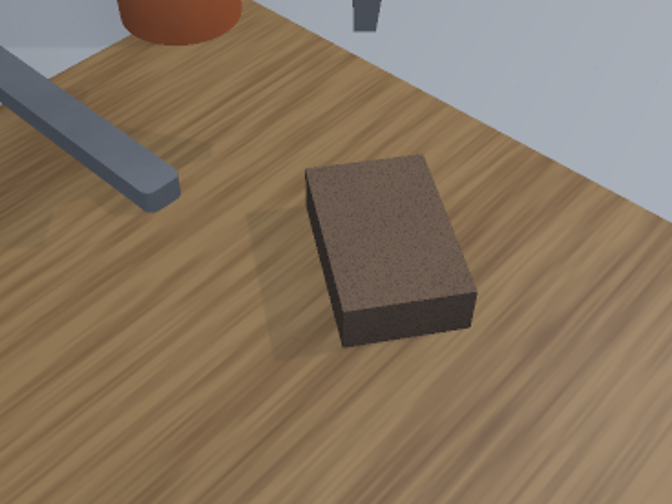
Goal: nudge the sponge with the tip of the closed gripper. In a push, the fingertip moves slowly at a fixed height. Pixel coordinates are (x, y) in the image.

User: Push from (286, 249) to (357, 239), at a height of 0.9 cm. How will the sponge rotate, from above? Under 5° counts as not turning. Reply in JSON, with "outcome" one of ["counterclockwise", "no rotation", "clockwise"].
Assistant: {"outcome": "clockwise"}

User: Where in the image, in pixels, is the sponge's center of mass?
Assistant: (385, 245)
